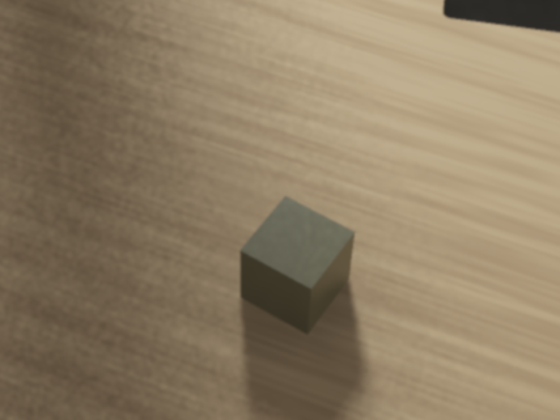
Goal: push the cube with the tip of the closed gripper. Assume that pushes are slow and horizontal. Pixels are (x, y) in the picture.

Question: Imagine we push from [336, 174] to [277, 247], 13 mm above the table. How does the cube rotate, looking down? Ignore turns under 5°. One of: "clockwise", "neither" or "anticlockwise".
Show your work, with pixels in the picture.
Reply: In the picture, it goes mostly down.
The center of mass is at [296, 265]. Projected to the push's height, it's at [296, 257].
The push's line passes left of the center of mass.
Pushing down, left of the center of mass, turns it counterclockwise.
Answer: anticlockwise
